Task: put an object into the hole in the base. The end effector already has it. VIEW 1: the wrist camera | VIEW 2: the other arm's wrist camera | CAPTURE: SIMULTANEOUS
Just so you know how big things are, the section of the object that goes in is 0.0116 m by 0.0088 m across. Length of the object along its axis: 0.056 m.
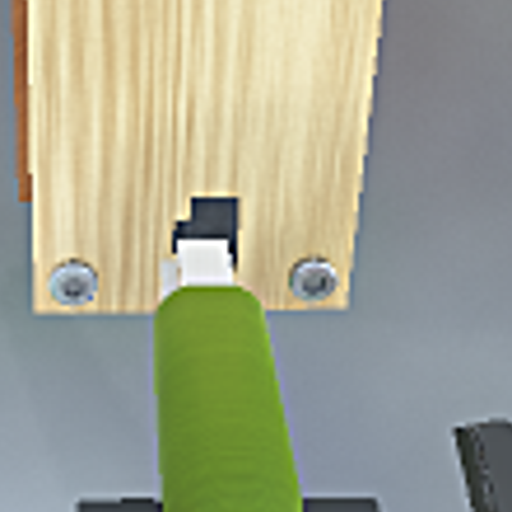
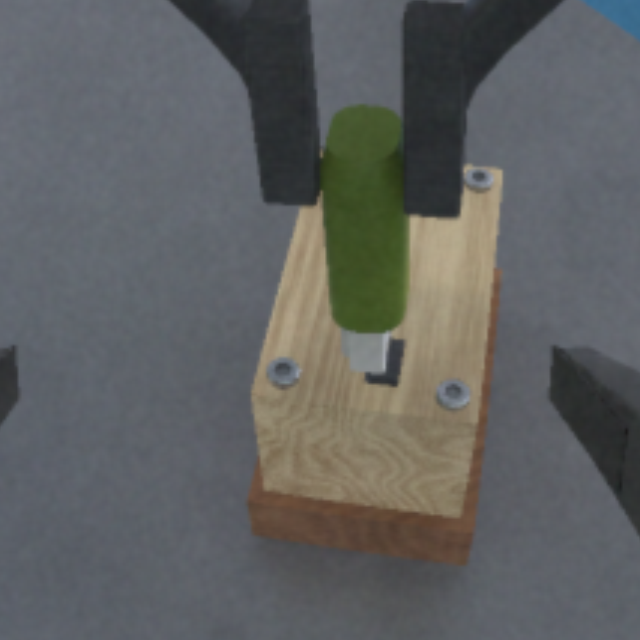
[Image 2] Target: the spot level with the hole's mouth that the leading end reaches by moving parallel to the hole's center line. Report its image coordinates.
(371,369)
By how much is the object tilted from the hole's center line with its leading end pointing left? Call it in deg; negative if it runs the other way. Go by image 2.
-2
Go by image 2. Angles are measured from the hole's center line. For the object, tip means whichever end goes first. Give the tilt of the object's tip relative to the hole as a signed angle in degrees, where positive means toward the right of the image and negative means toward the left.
+2°
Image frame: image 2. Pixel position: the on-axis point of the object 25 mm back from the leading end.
(369,264)
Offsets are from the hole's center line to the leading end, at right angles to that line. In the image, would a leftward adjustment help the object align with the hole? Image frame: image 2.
No
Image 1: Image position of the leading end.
(200,276)
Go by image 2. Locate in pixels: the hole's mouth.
(385,361)
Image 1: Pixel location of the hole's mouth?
(213,236)
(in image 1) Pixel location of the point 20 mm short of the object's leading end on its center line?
(211,361)
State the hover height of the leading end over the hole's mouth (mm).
7
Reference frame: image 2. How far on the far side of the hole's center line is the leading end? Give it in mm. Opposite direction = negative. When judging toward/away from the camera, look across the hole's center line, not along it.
-2
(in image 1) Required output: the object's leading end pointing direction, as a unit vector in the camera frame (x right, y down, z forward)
[-0.04, -0.50, 0.87]
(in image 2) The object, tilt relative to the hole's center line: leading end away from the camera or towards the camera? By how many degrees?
1° towards
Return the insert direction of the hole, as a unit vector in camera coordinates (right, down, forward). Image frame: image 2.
[0.05, 0.64, 0.77]
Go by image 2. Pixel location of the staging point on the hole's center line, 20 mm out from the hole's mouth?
(387,298)
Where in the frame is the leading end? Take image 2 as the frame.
(371,349)
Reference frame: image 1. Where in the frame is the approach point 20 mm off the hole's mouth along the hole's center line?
(230,315)
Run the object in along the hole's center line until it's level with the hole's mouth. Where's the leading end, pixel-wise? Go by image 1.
(195,251)
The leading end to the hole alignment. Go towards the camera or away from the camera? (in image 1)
Towards
